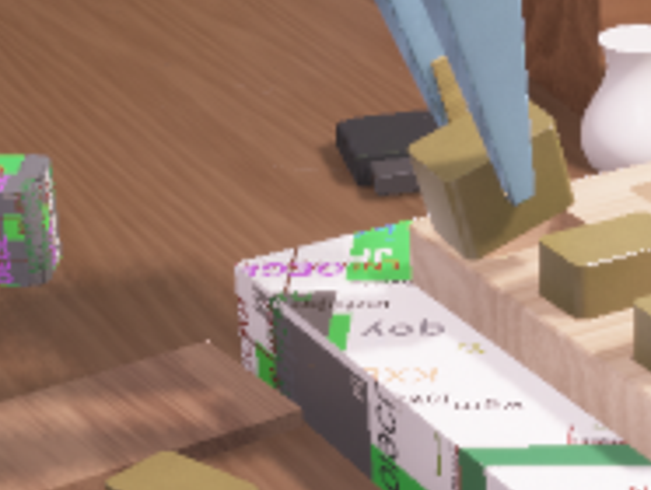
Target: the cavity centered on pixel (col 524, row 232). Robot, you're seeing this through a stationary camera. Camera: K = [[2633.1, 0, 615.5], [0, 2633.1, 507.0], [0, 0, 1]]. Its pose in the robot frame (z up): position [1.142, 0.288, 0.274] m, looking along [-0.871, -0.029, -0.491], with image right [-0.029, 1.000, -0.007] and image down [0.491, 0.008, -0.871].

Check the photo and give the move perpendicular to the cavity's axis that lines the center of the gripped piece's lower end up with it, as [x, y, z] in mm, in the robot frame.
[-19.8, 2.9, 0.0]

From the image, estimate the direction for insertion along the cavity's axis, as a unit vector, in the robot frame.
[0.00, 0.00, -1.00]

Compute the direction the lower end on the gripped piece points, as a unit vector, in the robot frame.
[-0.26, 0.18, -0.95]

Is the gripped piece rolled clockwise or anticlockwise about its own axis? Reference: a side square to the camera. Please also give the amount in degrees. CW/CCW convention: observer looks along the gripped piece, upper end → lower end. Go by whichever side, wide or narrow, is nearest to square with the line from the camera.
Anticlockwise, 22°

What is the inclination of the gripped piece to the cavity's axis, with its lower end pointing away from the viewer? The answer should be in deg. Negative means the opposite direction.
14

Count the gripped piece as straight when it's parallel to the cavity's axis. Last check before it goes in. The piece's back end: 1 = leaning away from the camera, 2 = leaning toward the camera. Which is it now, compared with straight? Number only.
2

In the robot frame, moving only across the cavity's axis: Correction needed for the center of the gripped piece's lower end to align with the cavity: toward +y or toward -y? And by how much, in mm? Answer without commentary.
+y, 2.9 mm

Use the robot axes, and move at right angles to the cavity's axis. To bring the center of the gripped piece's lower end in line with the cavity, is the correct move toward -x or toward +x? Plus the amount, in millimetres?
-x, 19.8 mm

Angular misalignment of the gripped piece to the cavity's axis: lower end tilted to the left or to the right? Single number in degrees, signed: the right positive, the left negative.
12

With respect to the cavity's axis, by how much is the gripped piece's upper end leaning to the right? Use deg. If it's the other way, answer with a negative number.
-12

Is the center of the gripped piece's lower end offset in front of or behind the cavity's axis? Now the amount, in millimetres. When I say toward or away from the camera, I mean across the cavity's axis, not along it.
In front, 19.5 mm

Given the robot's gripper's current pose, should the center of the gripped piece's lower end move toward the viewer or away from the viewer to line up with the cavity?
Away

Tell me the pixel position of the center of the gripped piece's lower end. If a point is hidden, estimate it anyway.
(503, 214)

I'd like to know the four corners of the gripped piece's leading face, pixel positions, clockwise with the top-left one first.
(428, 227), (535, 166), (579, 202), (471, 264)

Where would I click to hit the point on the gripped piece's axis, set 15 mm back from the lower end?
(487, 159)

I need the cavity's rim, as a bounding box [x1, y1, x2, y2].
[447, 204, 601, 260]

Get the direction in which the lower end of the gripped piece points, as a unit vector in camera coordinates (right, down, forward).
[0.20, 0.70, 0.69]

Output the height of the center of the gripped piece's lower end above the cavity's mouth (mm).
12.5 mm

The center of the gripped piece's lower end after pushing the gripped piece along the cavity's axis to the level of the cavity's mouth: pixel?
(505, 268)

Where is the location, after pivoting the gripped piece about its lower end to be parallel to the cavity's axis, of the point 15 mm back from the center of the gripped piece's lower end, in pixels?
(501, 148)
